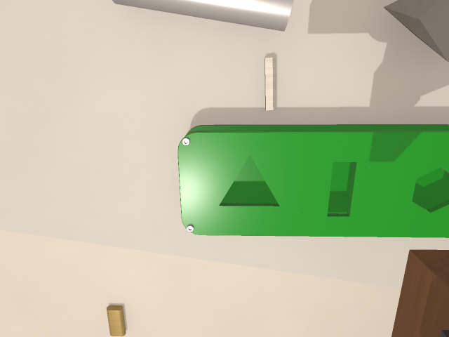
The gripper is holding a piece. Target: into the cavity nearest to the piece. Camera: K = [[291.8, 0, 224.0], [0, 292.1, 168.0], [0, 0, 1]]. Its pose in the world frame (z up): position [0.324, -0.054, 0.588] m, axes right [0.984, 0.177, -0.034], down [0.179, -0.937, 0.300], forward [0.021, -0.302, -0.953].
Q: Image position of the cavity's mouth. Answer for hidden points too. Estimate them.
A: (341, 190)
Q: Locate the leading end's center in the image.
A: (418, 294)
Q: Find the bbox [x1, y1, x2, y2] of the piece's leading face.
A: [392, 250, 447, 334]
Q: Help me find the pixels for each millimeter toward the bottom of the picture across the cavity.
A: 1.6
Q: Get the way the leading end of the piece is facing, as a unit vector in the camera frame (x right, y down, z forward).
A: [0.03, -0.30, 0.95]
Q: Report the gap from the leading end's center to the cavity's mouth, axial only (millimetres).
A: 85.9 mm
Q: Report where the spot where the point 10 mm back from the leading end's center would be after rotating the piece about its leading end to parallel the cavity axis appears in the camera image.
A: (439, 319)
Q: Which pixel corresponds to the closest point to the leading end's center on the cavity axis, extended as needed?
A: (435, 290)
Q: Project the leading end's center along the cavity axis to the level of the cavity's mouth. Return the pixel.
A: (332, 192)
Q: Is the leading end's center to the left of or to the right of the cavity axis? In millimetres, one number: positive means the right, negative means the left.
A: -5.0
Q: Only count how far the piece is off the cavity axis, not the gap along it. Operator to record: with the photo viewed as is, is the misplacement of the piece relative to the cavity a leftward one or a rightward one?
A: Leftward
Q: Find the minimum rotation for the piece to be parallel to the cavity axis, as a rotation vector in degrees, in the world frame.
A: [0, 0, 0]
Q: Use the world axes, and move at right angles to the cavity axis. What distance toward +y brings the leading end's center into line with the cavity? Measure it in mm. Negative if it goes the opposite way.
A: 2.6
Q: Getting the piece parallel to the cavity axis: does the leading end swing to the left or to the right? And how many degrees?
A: 0°
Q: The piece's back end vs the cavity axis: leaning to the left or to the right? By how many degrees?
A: 0°
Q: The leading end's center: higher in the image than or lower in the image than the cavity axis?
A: lower
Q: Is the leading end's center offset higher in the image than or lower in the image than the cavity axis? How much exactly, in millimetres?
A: lower, 1.8 mm
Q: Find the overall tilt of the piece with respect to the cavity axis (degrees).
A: 0°
